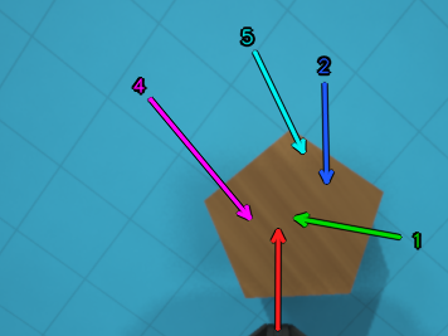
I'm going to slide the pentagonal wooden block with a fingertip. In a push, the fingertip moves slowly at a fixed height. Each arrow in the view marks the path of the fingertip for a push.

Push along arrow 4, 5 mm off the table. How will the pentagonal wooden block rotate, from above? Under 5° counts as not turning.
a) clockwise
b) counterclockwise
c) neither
b
